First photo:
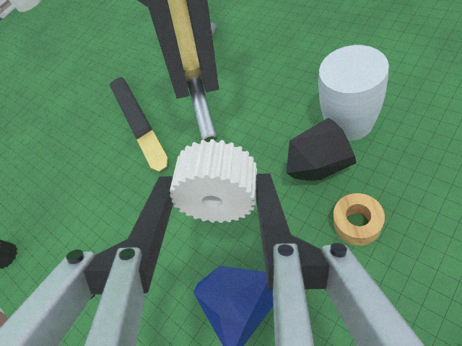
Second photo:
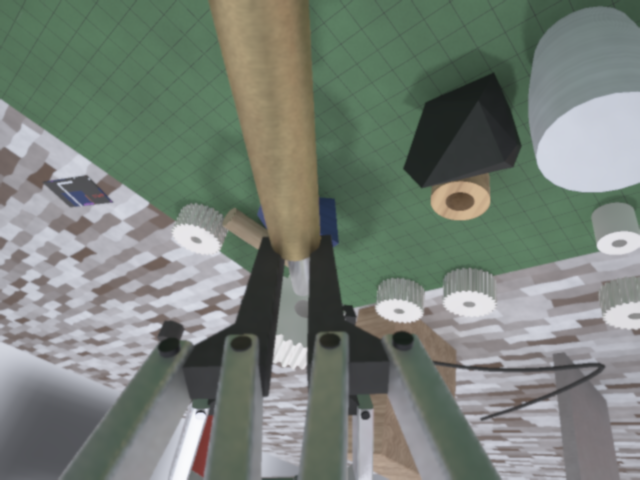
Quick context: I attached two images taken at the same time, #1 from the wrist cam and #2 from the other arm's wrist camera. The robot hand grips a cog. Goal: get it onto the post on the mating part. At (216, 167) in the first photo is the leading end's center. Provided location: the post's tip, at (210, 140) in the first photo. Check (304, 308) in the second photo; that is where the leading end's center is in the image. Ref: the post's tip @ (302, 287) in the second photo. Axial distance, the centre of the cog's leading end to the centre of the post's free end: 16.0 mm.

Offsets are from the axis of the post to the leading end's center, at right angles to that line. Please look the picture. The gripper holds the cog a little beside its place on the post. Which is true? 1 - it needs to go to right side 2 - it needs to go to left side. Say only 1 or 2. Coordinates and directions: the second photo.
1
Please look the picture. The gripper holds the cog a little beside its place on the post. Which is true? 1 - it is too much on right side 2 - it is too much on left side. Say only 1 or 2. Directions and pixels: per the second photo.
2
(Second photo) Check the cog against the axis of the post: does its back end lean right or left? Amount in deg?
Left, 20 degrees
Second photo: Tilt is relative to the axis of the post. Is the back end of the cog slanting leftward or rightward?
It slants leftward.
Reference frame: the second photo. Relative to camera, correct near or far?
Far
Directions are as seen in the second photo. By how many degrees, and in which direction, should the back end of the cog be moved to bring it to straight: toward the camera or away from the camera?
11°, away from the camera
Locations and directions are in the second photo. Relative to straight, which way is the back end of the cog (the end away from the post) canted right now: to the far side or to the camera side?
Camera side
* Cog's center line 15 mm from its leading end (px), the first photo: (213, 195)
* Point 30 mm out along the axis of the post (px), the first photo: (225, 198)
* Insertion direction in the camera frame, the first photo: [-0.25, -0.88, 0.41]
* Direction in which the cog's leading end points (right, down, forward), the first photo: [0.08, -0.79, 0.61]
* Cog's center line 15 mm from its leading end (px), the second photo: (295, 327)
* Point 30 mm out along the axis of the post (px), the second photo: (306, 313)
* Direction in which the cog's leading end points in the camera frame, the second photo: [0.29, -0.65, -0.71]
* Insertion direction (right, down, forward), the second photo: [-0.02, -0.47, -0.88]
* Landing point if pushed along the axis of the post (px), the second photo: (302, 294)
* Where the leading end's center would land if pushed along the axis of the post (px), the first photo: (208, 137)
